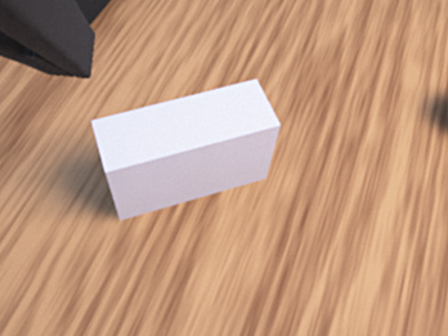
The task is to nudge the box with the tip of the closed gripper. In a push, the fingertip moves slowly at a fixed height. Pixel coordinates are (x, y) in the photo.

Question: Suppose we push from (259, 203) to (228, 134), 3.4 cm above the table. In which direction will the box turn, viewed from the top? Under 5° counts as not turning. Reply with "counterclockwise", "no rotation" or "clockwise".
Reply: counterclockwise
